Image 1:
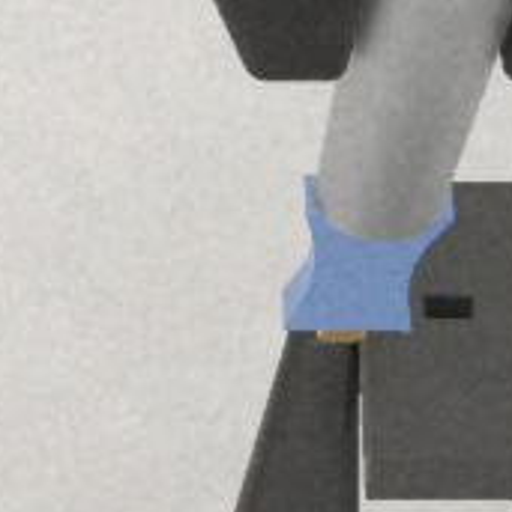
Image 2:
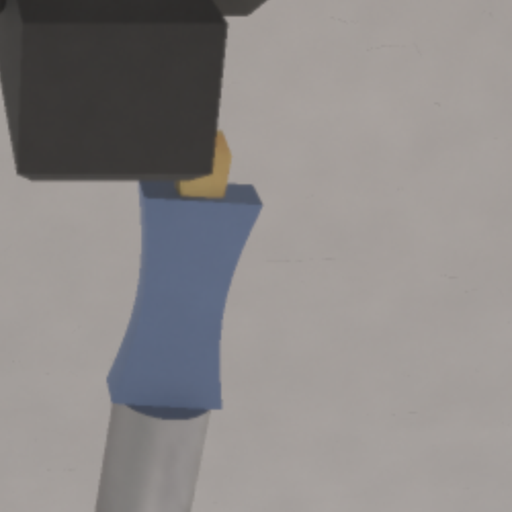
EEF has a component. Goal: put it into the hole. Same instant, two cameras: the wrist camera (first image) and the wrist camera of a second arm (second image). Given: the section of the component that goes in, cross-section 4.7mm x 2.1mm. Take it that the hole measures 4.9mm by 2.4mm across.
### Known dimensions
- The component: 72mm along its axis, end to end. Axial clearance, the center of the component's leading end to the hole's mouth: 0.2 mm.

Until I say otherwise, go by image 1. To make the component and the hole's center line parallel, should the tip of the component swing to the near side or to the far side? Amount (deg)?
Far side, 1°
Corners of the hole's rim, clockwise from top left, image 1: [423, 295], [474, 294], [476, 317], [424, 318]
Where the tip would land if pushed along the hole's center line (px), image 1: [338, 336]
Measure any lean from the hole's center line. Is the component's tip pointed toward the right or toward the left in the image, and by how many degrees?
Toward the left, 4°
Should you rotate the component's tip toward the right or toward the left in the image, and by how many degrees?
Toward the right, 4°
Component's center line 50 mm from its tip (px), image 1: [408, 88]
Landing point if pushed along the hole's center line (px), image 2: [210, 129]
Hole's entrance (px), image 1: [449, 306]
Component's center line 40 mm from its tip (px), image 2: [152, 454]
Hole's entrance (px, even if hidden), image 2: [95, 115]
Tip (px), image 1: [339, 336]
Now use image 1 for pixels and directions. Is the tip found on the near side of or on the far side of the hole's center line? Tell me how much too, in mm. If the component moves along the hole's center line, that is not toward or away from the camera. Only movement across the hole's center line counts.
Near side, 5.3 mm
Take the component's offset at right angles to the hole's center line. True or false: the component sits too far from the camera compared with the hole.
False
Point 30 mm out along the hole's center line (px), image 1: [481, 173]
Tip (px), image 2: [210, 131]
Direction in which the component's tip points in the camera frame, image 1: [-0.01, 0.52, 0.86]
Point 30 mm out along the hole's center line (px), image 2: [80, 361]
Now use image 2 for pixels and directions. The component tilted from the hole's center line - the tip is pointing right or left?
Right
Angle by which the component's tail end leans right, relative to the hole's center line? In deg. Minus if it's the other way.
-4
